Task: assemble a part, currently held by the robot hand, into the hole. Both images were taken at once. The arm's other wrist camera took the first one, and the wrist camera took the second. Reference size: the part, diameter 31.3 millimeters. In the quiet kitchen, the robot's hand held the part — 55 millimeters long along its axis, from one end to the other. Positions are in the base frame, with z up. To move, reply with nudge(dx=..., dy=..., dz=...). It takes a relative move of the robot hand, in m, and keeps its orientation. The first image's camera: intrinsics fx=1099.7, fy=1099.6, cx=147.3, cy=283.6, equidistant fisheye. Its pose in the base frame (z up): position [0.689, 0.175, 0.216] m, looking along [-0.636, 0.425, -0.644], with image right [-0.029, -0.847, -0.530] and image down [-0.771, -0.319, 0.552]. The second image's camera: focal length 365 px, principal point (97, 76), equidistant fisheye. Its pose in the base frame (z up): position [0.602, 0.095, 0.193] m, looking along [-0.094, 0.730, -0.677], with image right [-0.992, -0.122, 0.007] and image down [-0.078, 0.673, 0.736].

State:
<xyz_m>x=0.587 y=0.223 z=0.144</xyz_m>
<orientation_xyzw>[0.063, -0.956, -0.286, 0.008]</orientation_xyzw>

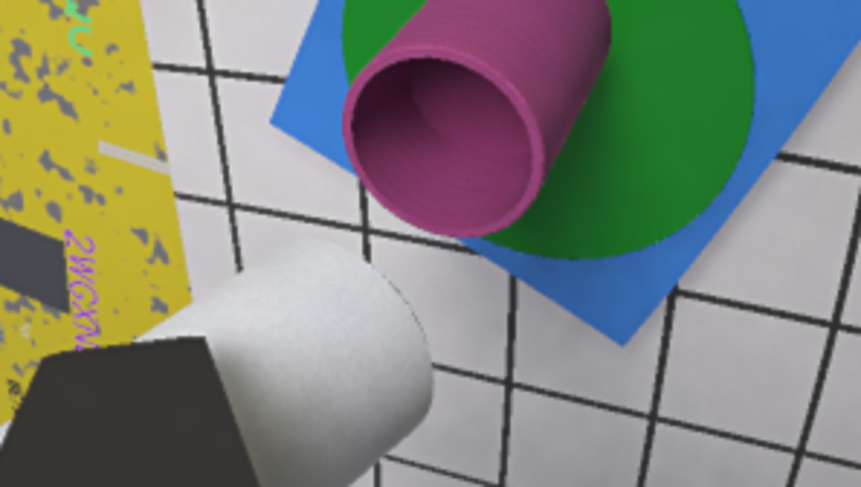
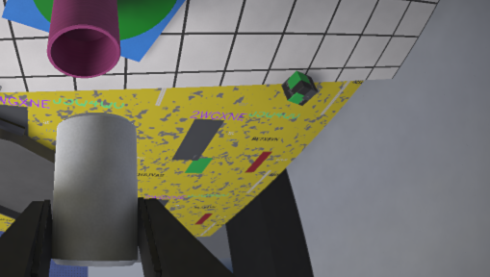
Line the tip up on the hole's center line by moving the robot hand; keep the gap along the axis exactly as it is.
nudge(dx=0.006, dy=0.004, dz=0.000)
